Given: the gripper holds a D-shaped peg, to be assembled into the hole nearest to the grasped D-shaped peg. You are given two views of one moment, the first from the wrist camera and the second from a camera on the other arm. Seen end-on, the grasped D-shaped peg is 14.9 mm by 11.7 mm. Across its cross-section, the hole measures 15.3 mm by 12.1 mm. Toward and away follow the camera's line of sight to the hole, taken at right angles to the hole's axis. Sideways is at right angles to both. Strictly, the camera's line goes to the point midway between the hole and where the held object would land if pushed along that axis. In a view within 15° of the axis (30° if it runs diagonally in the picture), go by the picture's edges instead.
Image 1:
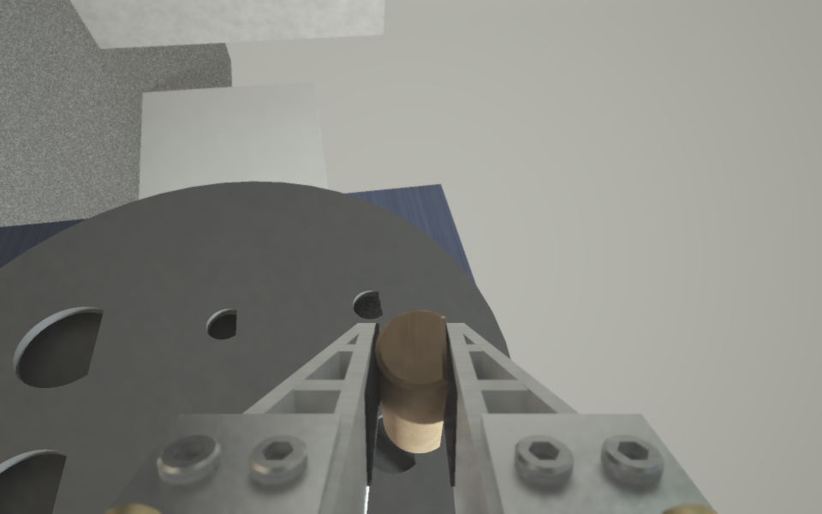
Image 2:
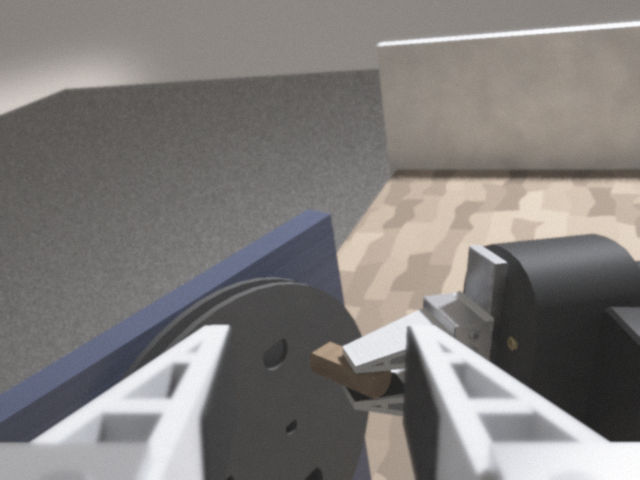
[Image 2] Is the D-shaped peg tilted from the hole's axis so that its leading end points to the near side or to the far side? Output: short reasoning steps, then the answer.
Leading end at (319, 355)
30 mm back along its center line: (378, 379)
If it were straight, that would be at (377, 378)
The difference has a component of 2.3 px to the far side
At about 1.32 px/mm, that's 2.3 / 1.32 = 1.7 mm
Its rear end leans asin(1.7 / 30) = 3° that way, so its leading end points to the near side
Answer: near side
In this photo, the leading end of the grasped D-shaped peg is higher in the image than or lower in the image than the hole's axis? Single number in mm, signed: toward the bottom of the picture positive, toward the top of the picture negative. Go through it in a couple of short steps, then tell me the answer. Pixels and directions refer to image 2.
Leading end at (319, 355), hole at (275, 353)
Gap along the axis ≈ 22.6 mm
Pushed straight in, it lands at (280, 340)
Its miss has a component of 14.3 px toward the top of the picture
Scale that way ≈ 2.3 px/mm
Offset = 14.3 / 2.3 = 6.2 mm
Answer: -6.2
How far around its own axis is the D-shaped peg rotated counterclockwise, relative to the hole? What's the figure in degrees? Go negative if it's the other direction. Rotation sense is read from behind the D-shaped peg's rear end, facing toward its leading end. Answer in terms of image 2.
-11
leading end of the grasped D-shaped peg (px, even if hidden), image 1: (418, 418)
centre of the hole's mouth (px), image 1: (393, 441)
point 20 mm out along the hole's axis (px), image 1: (394, 407)
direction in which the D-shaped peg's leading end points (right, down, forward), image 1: [0.00, 0.62, 0.78]
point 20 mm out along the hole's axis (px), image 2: (309, 367)
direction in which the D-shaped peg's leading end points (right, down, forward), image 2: [-0.78, -0.21, 0.59]
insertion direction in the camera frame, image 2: [-0.75, -0.19, 0.63]
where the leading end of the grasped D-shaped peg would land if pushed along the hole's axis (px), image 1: (413, 456)
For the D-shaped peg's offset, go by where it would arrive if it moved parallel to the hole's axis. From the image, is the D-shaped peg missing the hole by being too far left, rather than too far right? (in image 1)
No
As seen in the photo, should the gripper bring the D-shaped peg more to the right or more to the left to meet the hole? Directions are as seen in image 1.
It should bring it more to the left.
